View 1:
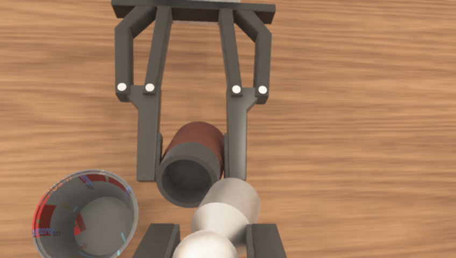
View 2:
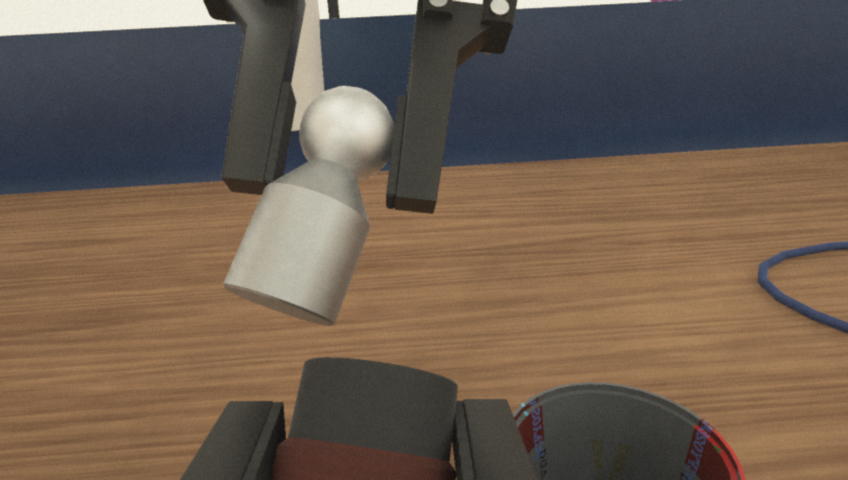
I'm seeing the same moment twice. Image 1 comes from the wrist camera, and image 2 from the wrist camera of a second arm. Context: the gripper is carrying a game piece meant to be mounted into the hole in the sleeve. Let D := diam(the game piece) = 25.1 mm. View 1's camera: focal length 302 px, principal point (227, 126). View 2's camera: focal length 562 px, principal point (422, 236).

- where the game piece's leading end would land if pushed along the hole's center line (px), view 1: (234, 189)
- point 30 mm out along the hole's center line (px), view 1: (171, 220)
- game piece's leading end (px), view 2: (279, 307)
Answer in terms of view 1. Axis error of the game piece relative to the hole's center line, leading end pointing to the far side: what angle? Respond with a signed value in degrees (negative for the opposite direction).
3
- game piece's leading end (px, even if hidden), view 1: (233, 202)
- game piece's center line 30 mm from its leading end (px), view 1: (216, 241)
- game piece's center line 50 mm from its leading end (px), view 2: (357, 110)
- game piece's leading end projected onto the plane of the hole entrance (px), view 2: (266, 359)
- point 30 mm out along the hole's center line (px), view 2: (403, 239)
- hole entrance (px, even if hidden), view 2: (381, 374)
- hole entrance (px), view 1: (186, 182)
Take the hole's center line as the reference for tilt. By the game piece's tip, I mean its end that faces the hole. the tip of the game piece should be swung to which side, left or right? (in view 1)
left
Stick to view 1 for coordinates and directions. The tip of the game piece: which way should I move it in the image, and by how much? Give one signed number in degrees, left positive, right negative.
11°
